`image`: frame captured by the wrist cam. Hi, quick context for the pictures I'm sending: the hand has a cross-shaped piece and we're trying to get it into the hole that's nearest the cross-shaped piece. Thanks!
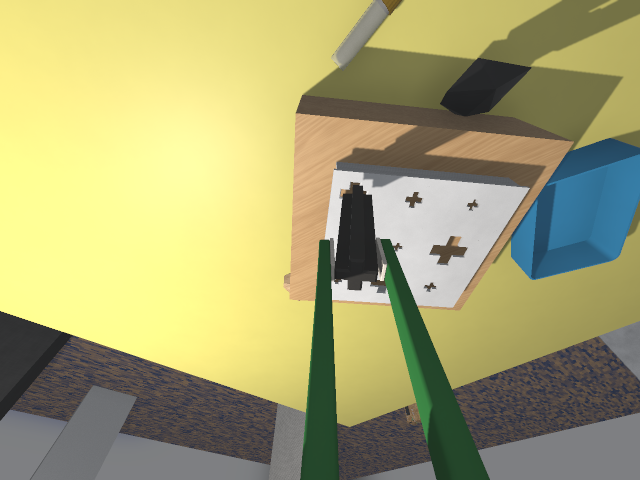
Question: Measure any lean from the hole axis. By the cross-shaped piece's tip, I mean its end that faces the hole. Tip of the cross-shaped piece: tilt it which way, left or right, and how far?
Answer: 6° to the left
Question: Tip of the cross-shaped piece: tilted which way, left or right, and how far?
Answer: 6° to the right
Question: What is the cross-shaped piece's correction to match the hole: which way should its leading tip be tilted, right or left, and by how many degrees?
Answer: Left, 6 degrees
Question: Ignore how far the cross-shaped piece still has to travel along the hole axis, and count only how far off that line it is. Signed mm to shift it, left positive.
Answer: 2.2 mm
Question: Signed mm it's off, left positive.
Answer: -2.2 mm
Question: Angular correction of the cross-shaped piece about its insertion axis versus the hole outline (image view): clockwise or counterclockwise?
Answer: clockwise
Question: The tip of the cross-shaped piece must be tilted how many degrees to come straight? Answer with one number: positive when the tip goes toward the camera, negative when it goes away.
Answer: +3°
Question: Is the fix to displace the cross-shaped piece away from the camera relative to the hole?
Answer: Yes
